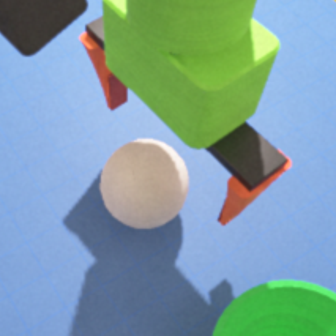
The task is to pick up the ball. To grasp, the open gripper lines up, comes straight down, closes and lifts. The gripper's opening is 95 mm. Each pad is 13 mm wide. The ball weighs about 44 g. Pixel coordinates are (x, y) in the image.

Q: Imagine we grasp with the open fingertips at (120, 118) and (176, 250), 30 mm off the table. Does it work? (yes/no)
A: yes
